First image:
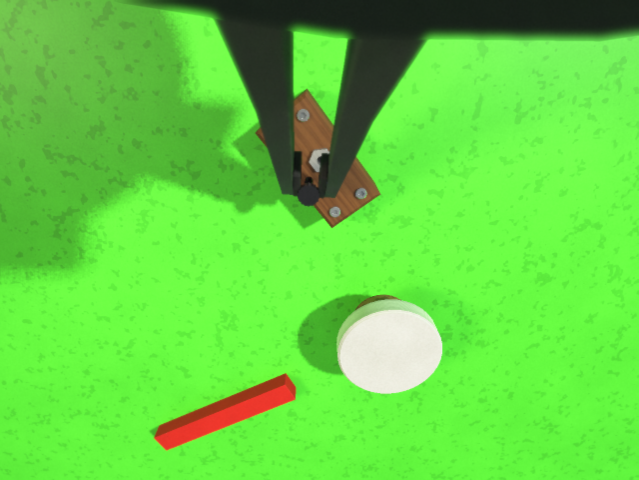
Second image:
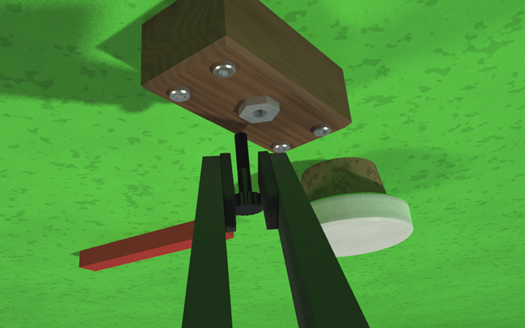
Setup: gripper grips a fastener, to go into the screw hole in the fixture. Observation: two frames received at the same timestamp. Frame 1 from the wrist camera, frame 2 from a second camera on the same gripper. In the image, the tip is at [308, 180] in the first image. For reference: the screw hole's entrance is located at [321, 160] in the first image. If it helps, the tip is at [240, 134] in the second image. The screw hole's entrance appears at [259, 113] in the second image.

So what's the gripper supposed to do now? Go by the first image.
Shift the fastener 0.5 cm to the right and 0.7 cm toward the top of the picture. Then slide it straight in.
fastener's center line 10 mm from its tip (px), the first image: [308, 188]
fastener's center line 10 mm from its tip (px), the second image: [244, 175]
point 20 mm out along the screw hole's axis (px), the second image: [267, 199]
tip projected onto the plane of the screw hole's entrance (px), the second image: [240, 130]
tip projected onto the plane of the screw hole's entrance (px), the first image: [308, 179]

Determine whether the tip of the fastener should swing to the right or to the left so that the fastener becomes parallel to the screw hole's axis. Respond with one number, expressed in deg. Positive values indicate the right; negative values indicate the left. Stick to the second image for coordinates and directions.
0.7

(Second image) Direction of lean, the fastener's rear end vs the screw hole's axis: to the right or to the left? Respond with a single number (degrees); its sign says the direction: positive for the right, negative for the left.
0.7
